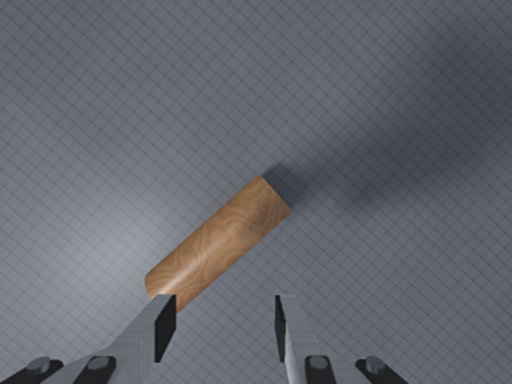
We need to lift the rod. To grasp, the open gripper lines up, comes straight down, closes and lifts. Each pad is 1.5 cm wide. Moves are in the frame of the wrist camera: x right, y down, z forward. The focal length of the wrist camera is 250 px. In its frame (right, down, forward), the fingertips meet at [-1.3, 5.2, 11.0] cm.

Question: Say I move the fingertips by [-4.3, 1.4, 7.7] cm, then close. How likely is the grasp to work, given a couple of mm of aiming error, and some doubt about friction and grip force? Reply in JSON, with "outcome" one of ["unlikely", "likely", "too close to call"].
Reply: {"outcome": "unlikely"}

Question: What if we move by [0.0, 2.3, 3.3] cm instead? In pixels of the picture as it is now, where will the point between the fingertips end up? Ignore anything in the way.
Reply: [232, 323]

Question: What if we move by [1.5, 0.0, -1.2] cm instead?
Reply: [260, 326]

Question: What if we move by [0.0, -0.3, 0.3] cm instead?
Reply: [226, 302]

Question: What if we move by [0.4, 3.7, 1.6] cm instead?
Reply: [238, 370]
